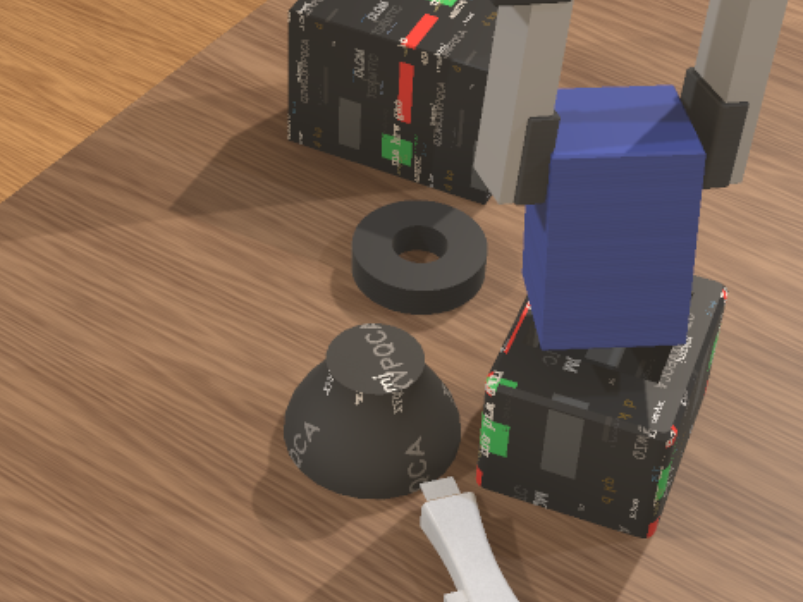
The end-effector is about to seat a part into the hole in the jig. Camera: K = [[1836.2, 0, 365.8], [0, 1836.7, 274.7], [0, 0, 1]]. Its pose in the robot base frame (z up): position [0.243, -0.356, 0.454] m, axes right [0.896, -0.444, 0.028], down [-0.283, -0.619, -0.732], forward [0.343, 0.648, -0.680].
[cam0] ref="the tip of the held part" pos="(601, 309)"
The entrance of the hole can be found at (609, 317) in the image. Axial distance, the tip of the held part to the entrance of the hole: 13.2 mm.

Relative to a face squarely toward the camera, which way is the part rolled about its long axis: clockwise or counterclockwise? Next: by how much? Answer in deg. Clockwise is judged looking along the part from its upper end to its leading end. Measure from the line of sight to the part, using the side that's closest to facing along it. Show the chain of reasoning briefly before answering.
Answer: Across its leading end, its midline runs from (534, 312) to (668, 307)
Square to the camera, that would run from (533, 304) to (669, 315)
So it's rolled about 12° counterclockwise
Answer: 12° counterclockwise
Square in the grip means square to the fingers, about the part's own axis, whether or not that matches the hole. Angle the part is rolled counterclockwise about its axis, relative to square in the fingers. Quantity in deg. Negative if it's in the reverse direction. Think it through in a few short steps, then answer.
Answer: Across its leading end, its midline runs from (534, 312) to (668, 307)
Square in the fingers, that would run from (538, 321) to (662, 298)
So it's rolled about 15° clockwise
Answer: -15
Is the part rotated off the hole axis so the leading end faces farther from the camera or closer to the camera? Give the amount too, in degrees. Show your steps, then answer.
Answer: If it were straight, the part would be seen about 47° from end-on
It's seen about 57° from end-on
Its upper end leans 57 - 47 = 10° farther from the camera, so its leading end points closer to the camera
Answer: 10° closer
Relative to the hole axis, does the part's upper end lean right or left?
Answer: Left
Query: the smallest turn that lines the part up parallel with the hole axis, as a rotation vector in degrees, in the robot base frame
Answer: [11, -3, 0]
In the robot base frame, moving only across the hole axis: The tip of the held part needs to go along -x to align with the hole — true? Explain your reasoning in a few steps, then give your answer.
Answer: Move right ≈ 2.6 mm, along [0.79, -0.62, 0.00]
Move farther from the camera ≈ 11.3 mm, along [0.62, 0.79, 0.00]
x: 2.6 × 0.79 + 11.3 × 0.62 = 9.1 mm
Answer: No
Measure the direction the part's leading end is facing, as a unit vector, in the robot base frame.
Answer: [-0.06, -0.19, -0.98]
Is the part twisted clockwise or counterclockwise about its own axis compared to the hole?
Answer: Counterclockwise
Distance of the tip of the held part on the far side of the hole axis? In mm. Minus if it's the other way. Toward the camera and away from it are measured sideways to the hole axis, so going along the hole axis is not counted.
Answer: -11.3
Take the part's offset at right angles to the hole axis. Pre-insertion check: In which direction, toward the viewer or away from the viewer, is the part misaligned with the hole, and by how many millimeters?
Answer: Toward the viewer, 11.3 mm
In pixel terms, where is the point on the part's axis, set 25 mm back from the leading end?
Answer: (606, 236)
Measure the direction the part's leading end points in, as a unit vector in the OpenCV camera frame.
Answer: [0.00, 0.85, 0.53]
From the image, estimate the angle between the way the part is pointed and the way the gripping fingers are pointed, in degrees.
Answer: 7
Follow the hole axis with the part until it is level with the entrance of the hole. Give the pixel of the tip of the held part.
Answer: (596, 341)
